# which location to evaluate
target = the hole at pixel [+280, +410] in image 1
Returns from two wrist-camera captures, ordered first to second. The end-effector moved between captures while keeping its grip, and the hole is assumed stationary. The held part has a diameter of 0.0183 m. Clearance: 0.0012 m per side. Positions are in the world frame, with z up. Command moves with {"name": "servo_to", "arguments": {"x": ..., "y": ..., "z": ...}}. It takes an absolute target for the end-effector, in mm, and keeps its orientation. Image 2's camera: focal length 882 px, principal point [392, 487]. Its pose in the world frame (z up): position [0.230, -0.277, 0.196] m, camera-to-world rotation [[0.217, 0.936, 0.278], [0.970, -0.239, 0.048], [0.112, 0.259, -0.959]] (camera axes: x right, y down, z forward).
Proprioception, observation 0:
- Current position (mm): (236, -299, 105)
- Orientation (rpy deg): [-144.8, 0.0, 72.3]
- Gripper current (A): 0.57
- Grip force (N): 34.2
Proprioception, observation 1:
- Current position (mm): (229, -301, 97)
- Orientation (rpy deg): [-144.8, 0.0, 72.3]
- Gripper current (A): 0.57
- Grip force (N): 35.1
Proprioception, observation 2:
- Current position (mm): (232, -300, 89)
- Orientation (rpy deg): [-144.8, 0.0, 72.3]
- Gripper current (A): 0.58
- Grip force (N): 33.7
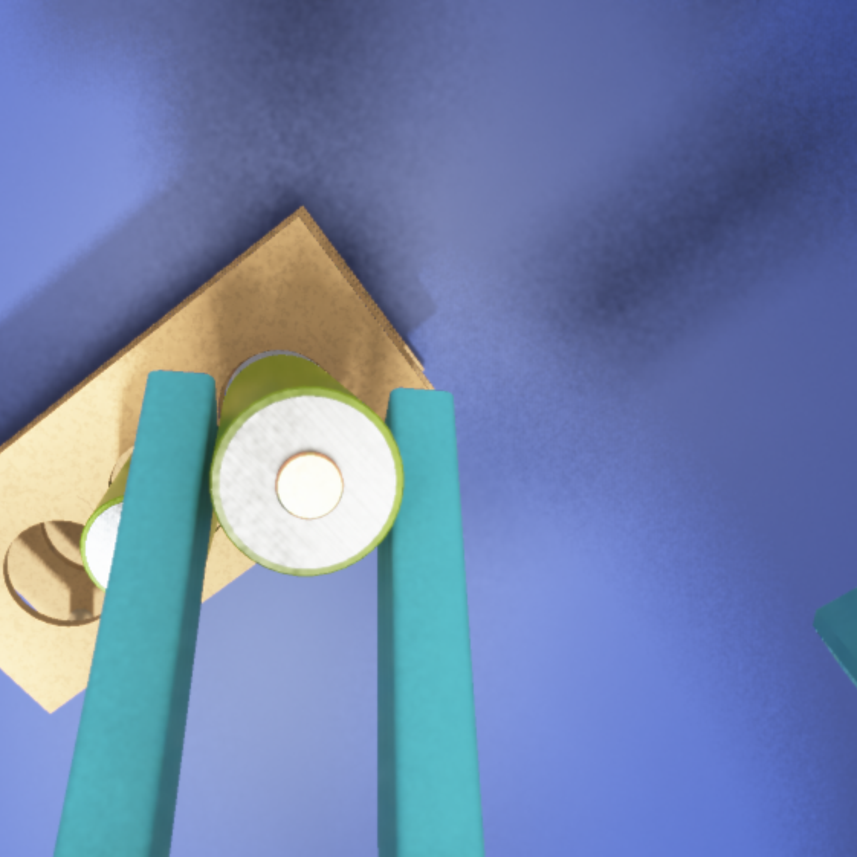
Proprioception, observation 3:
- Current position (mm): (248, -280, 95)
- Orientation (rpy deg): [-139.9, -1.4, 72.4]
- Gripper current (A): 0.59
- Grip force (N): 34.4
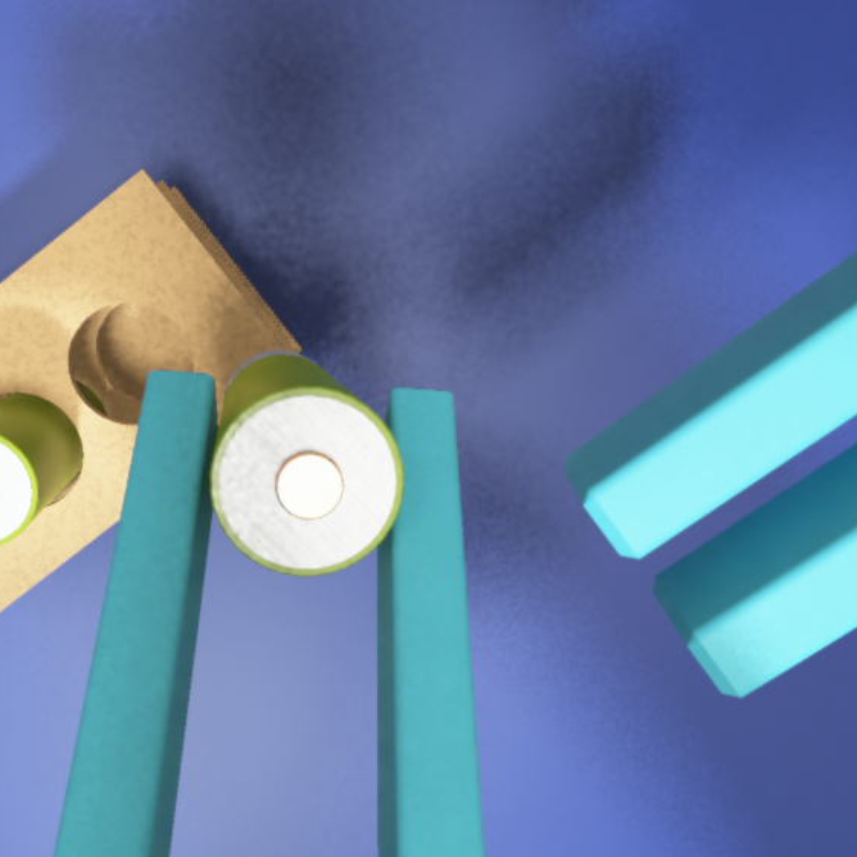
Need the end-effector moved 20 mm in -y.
{"name": "servo_to", "arguments": {"x": 248, "y": -300, "z": 95}}
